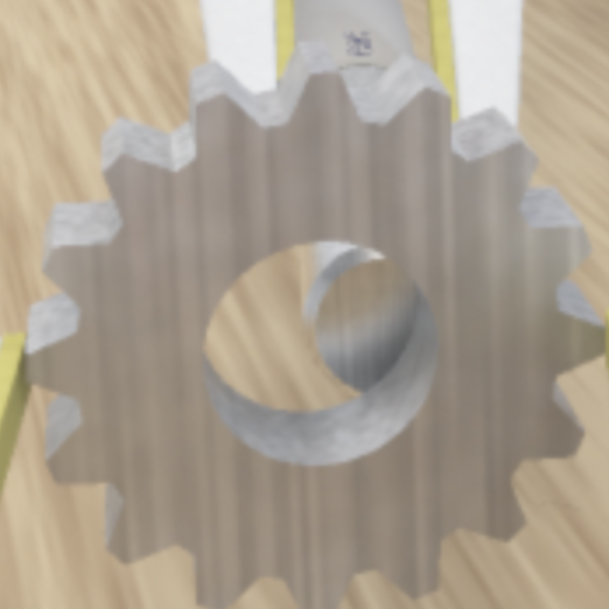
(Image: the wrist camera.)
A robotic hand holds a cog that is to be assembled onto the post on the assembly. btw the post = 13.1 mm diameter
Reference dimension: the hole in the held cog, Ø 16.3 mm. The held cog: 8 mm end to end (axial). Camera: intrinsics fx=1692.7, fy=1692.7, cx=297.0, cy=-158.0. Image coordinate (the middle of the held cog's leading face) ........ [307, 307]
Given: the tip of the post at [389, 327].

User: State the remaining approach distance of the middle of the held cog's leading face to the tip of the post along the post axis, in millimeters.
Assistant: 2.4 mm
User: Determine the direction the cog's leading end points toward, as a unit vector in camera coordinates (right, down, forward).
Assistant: [-0.12, -0.16, 0.98]
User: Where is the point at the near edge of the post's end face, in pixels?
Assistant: [383, 257]
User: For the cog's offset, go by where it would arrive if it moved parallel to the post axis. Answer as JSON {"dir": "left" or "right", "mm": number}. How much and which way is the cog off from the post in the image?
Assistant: {"dir": "left", "mm": 5.9}
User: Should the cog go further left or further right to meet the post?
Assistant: right
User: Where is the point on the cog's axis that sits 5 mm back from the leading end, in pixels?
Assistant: [316, 337]
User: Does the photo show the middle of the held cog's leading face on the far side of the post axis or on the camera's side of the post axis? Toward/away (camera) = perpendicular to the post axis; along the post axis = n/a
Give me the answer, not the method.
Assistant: Camera's side
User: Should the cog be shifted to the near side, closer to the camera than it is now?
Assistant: No
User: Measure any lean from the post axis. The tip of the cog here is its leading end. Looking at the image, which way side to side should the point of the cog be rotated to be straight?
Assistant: Right
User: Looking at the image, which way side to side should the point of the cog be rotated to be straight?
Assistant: Right
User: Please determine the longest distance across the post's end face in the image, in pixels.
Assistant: 148 px
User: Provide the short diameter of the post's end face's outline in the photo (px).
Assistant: 139 px
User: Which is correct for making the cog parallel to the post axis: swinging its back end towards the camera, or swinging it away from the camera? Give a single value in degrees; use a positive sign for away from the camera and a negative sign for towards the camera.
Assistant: -1
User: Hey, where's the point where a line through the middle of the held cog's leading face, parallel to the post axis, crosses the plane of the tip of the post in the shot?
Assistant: [307, 293]
